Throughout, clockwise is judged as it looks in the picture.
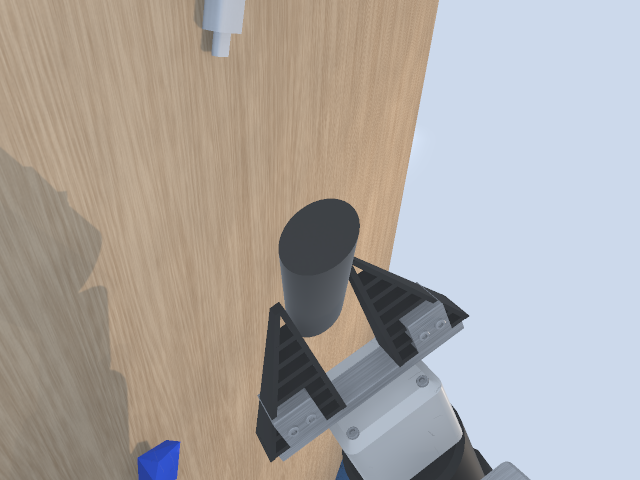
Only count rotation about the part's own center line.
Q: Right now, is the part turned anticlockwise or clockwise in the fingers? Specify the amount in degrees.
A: 13 deg anticlockwise
